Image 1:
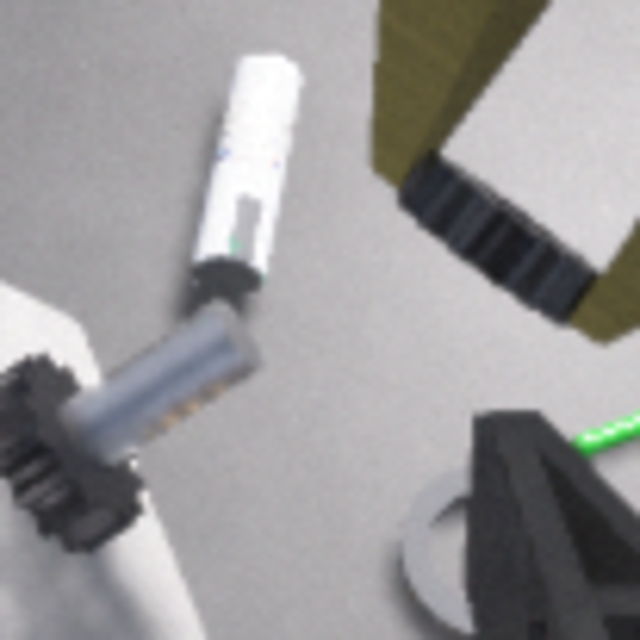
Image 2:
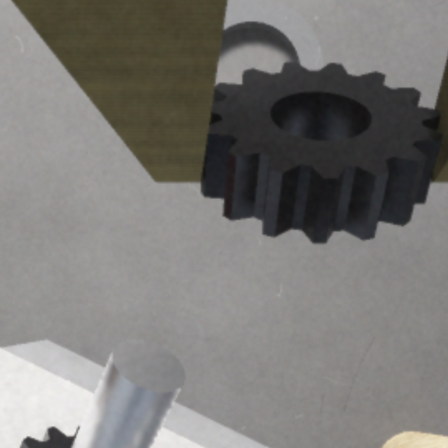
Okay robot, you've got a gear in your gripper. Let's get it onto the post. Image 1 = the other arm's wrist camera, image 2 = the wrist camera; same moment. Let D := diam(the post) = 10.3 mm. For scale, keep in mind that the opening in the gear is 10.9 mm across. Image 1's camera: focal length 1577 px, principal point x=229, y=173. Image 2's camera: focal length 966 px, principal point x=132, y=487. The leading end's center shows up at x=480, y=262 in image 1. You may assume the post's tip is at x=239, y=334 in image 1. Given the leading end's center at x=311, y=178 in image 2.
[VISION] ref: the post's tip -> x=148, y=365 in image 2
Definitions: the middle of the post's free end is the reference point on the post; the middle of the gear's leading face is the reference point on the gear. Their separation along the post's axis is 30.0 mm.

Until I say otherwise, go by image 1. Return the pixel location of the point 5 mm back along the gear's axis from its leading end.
x=505, y=229
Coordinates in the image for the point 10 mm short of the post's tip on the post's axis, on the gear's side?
x=304, y=291
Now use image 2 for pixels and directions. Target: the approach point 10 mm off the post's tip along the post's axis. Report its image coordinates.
x=176, y=305
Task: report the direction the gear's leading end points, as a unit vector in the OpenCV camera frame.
[0.00, 0.67, 0.74]
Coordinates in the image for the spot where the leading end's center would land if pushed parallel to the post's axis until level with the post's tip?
x=209, y=373
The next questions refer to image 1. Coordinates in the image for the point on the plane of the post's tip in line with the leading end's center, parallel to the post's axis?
x=278, y=393
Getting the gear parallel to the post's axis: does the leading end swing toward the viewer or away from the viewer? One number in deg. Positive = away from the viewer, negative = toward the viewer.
1
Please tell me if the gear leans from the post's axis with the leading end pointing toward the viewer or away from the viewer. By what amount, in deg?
toward, 1°
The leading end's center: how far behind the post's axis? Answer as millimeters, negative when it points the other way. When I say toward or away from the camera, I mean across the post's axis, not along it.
0.4
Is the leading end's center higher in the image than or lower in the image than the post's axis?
lower
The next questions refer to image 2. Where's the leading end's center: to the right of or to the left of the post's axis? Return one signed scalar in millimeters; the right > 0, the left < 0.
7.6
